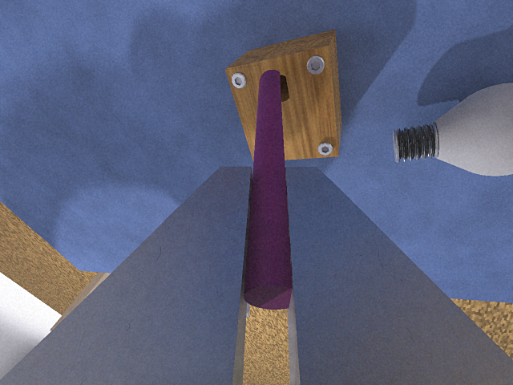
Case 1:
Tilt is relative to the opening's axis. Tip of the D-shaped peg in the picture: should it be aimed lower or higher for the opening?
lower
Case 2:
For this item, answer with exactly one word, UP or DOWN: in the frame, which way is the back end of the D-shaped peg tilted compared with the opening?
DOWN
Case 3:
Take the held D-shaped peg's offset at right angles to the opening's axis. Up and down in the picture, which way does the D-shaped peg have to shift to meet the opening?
Down
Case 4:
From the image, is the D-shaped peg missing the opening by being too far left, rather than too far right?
Yes
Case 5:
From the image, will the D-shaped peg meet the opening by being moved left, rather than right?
No
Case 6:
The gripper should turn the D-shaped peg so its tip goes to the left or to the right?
So the tip goes to the right.
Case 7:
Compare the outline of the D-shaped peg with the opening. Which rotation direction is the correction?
Counterclockwise
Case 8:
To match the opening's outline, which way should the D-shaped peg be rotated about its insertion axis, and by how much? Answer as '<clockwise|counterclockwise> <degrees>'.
counterclockwise 15
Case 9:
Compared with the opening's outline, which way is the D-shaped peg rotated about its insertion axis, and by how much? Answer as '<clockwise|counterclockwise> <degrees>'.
clockwise 15
